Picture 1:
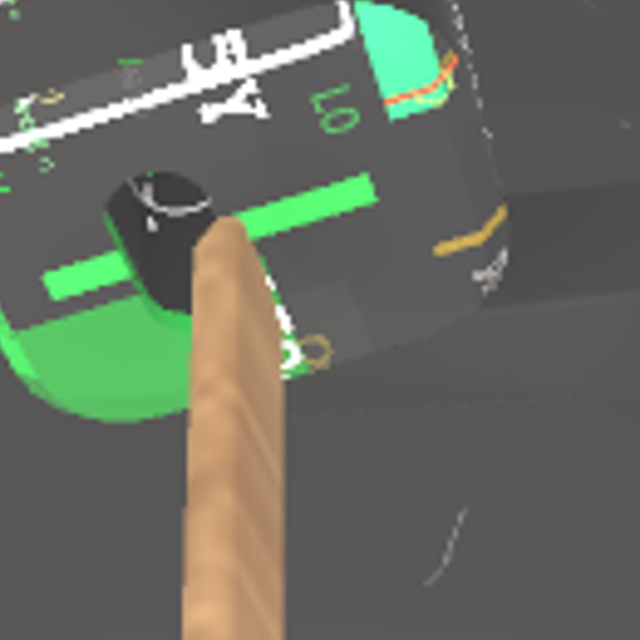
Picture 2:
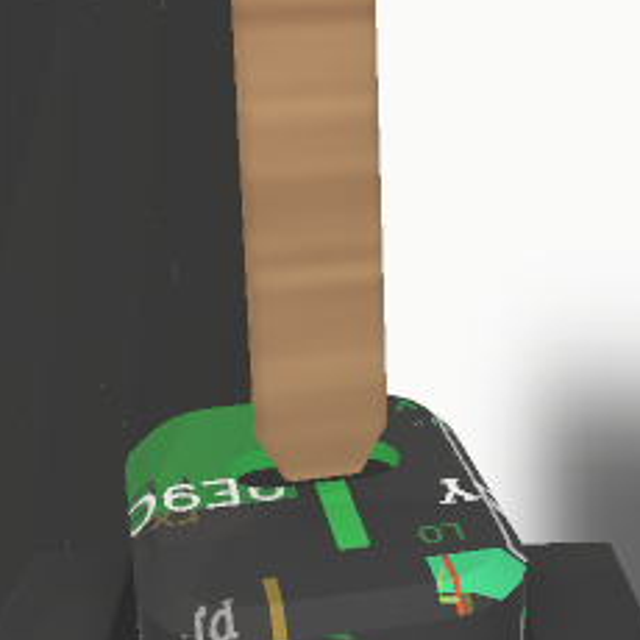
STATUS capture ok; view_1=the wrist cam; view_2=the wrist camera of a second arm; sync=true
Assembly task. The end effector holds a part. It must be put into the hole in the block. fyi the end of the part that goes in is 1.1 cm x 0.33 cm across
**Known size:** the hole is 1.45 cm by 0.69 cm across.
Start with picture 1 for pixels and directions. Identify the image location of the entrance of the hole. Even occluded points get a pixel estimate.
(176, 255)

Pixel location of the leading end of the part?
(240, 251)

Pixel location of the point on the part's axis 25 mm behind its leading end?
(235, 545)

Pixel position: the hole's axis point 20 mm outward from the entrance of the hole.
(202, 476)

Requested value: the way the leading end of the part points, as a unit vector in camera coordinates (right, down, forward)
[0.00, -0.84, 0.54]

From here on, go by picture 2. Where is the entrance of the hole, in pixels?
(315, 463)

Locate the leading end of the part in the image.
(323, 472)

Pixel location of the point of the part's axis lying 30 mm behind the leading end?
(308, 107)

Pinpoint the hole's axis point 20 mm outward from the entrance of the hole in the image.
(309, 241)

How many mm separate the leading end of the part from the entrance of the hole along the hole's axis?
1.4 mm

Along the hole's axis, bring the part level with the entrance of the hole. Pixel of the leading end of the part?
(323, 487)

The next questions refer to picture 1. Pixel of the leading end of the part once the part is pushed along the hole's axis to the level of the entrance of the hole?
(238, 237)

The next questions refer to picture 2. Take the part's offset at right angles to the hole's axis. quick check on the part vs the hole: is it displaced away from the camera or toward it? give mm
toward the camera, 4.3 mm

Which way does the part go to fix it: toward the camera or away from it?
Away from the camera, 4.3 mm.

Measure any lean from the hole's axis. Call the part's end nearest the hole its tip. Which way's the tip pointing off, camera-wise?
Toward the camera.

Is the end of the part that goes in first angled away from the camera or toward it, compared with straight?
toward

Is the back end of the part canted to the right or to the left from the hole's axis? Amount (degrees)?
left, 1°

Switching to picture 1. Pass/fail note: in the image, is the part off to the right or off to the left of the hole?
Off to the right

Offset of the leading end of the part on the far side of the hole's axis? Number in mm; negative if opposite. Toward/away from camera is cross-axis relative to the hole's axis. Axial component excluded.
-0.9

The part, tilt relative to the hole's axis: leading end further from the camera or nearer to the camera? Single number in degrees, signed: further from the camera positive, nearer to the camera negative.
-1
